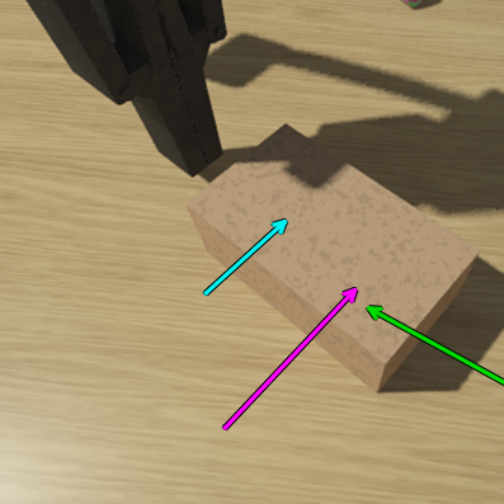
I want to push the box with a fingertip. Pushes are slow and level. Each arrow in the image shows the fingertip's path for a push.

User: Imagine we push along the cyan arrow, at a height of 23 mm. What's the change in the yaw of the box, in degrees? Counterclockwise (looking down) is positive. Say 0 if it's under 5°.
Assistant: -21
